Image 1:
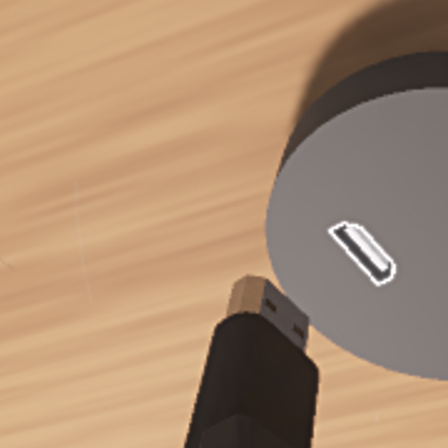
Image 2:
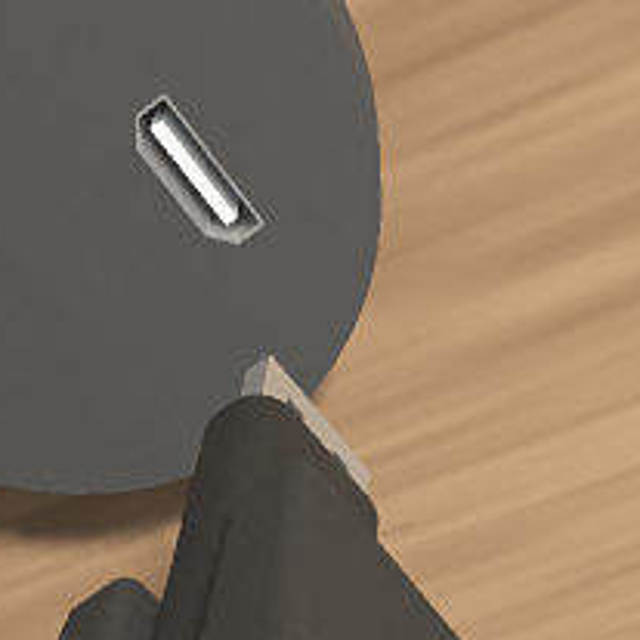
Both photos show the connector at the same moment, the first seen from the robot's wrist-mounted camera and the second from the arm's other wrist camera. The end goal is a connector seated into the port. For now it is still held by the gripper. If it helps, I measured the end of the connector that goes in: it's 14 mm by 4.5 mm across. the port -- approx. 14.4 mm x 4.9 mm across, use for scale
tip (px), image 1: (276,303)
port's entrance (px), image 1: (365,251)
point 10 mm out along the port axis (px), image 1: (359,292)
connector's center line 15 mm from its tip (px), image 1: (261,386)
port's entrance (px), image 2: (194,177)
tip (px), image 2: (301,425)
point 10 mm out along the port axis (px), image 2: (185,217)
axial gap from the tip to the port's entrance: 26 mm
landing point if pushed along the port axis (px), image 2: (306,301)
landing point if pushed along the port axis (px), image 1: (305,193)

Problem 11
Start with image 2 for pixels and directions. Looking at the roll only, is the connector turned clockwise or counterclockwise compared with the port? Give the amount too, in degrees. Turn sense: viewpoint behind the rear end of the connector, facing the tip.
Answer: counterclockwise, 1.9°

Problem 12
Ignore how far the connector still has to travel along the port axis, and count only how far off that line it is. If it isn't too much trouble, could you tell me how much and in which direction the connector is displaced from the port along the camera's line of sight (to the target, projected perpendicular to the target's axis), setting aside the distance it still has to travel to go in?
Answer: 11 mm away from the camera

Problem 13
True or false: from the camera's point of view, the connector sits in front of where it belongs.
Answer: False

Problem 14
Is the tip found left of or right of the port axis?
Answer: right

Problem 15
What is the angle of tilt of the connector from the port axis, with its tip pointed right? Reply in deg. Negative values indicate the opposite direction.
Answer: 3.1

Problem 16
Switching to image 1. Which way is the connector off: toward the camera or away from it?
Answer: Toward the camera, 10 mm.

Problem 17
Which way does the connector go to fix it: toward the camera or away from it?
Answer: Away from the camera, 10 mm.
